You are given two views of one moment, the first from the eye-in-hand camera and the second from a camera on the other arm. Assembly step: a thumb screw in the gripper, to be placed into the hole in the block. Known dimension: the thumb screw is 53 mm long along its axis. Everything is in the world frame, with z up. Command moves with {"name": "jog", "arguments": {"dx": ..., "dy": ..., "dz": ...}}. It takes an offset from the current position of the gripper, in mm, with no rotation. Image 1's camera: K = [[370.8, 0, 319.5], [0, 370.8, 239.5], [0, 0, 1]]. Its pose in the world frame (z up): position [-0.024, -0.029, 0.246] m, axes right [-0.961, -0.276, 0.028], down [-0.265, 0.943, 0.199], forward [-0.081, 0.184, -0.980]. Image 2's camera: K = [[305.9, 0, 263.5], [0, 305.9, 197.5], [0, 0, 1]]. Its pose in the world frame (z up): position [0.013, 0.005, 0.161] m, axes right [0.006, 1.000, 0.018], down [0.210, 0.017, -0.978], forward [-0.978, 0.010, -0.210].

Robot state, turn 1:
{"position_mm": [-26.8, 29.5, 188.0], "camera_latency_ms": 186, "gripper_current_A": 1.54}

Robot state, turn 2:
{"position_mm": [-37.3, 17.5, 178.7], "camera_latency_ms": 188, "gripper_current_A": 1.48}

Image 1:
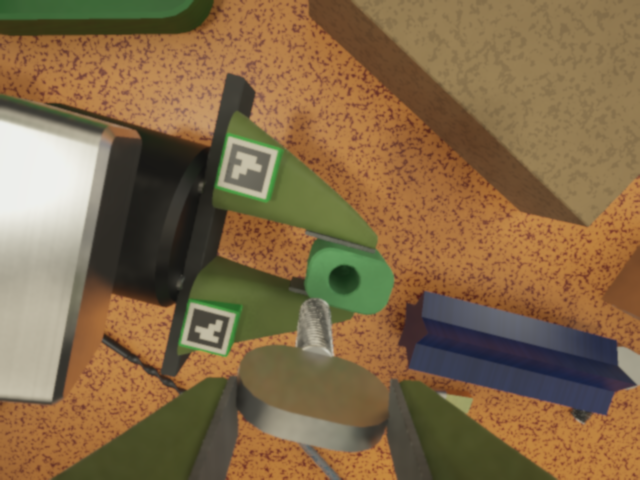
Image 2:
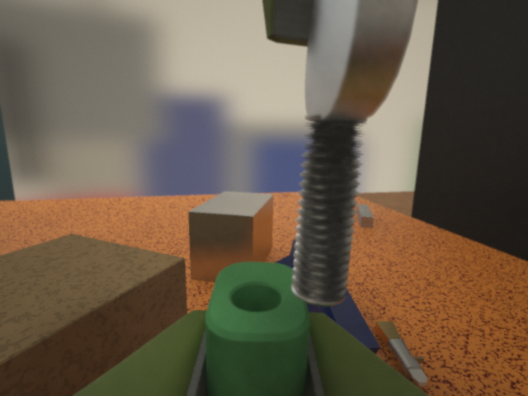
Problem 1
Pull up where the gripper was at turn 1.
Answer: [-26.8, 29.5, 188.0]
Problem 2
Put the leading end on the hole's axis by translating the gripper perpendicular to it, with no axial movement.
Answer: {"name": "jog", "arguments": {"dx": -6.7, "dy": -11.2, "dz": 0.2}}
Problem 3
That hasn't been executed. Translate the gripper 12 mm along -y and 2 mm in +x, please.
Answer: {"name": "jog", "arguments": {"dx": 2.0, "dy": -12.0, "dz": 0.0}}
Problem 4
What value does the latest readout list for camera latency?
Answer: 188 ms
